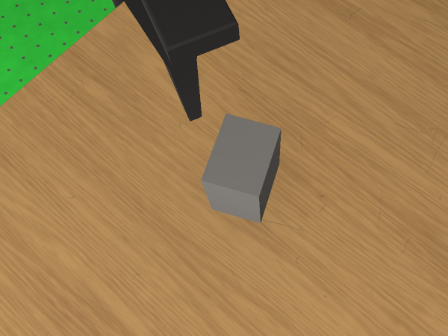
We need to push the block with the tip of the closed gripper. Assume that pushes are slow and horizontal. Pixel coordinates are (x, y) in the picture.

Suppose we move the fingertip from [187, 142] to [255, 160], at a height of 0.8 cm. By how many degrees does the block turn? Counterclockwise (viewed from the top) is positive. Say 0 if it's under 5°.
-49
